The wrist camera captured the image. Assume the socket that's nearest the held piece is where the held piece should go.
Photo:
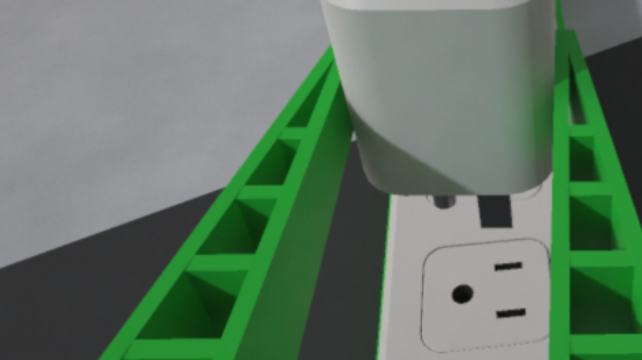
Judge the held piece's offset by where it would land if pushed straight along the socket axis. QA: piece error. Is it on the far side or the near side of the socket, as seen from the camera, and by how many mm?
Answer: Near side, 1.7 mm
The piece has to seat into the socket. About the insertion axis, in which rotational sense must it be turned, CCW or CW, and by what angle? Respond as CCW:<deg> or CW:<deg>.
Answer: CCW:6
